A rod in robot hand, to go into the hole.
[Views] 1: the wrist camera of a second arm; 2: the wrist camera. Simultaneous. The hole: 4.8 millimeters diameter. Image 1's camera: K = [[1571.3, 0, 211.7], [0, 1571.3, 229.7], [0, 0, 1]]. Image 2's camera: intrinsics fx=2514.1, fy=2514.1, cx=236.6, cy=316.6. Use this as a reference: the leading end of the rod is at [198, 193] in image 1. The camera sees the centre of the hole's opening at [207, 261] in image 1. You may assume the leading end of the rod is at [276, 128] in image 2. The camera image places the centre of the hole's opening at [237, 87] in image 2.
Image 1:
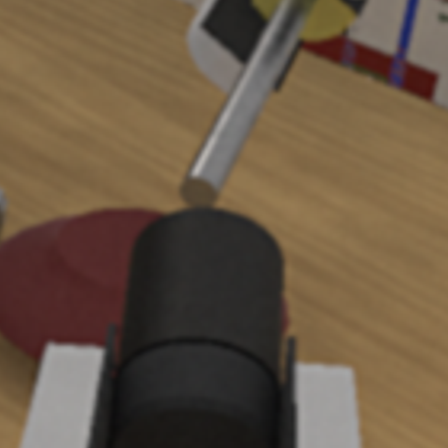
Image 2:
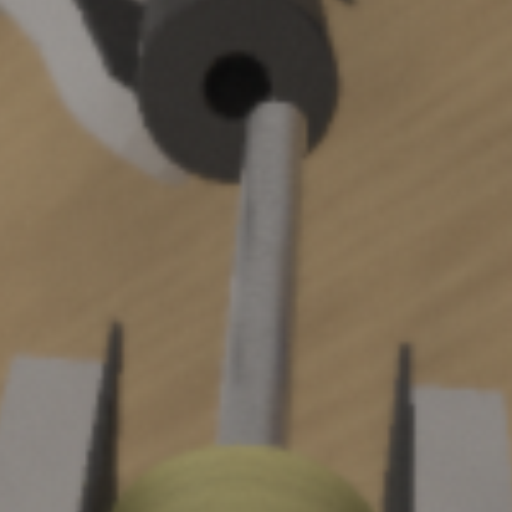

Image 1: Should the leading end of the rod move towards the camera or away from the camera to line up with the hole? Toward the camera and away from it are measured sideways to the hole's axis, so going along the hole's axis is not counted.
Towards
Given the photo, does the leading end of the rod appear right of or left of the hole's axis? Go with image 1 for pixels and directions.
Left
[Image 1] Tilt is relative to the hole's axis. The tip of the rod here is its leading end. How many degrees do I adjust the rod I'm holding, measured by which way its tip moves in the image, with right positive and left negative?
14°
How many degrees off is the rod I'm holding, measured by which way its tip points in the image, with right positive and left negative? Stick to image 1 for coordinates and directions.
-14°
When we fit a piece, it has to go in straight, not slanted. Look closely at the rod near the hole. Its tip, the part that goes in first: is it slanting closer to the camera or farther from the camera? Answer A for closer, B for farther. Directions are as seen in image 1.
A
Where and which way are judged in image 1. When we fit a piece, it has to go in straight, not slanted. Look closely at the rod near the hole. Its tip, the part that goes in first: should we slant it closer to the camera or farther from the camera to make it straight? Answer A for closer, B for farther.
B
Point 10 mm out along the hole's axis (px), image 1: [212, 191]
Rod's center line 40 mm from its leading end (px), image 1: [292, 13]
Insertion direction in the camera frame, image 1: [-0.05, 0.68, -0.73]
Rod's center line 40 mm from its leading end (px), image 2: [250, 479]
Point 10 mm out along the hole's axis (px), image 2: [239, 120]
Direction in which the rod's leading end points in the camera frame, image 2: [0.05, -0.54, 0.84]
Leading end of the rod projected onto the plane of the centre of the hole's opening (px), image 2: [272, 88]
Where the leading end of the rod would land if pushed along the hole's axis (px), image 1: [191, 275]
